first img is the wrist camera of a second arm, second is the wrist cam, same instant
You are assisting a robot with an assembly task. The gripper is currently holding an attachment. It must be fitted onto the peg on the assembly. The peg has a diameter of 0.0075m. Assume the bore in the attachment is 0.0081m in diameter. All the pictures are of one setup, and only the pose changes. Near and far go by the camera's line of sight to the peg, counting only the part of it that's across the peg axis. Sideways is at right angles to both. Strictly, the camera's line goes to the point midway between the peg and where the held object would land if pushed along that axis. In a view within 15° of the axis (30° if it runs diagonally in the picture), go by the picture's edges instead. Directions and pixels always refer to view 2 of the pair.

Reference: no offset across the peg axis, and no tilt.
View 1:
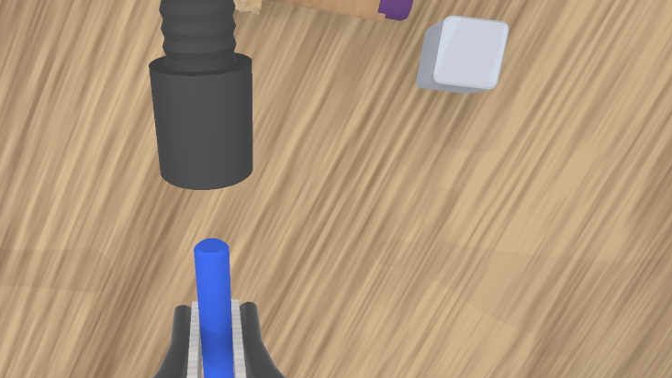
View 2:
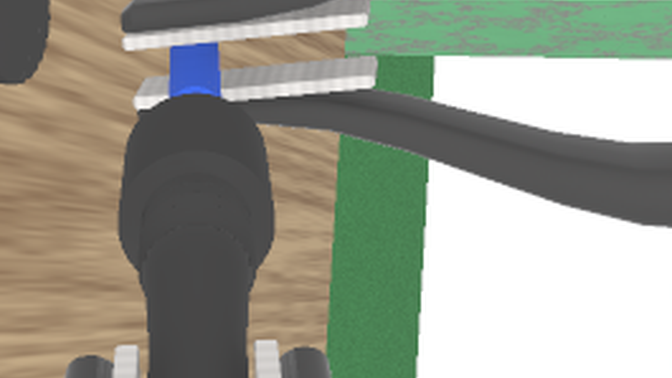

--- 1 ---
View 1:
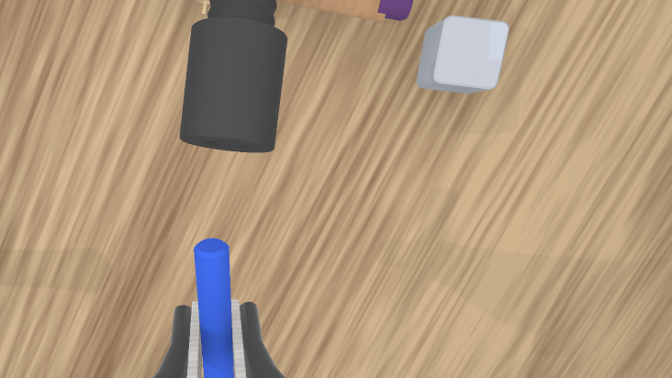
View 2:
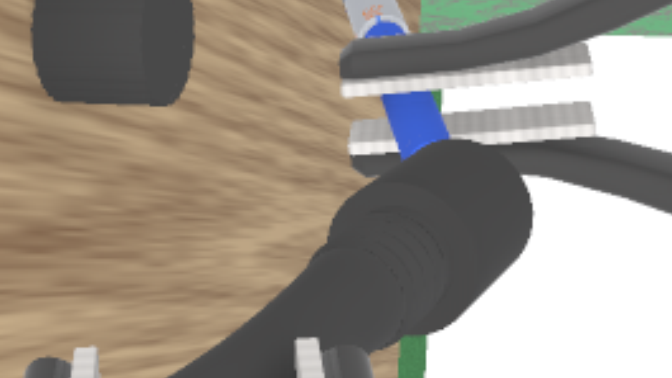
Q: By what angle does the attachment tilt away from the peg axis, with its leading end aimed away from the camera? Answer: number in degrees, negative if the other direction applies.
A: 17

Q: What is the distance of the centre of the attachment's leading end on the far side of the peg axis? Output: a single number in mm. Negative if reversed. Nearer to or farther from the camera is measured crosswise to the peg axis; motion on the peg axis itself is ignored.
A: -3.8

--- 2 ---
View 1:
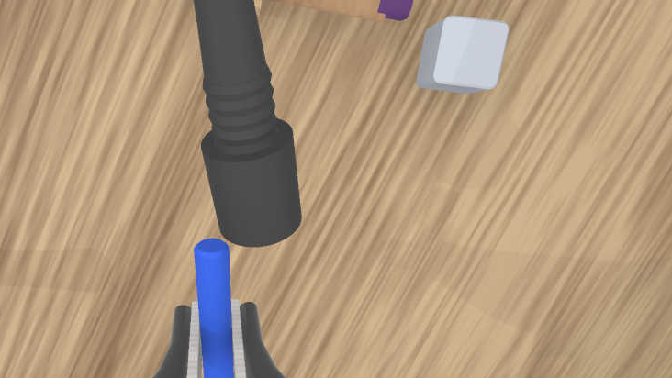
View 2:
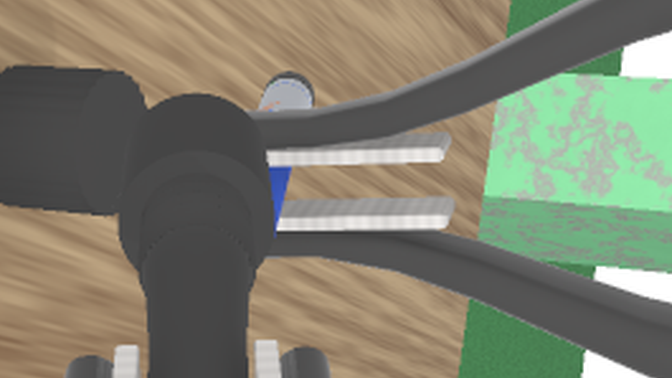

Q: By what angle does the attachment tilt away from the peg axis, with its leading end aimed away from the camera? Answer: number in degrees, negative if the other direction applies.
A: -4

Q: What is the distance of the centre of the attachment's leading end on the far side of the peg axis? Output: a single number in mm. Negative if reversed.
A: -7.3
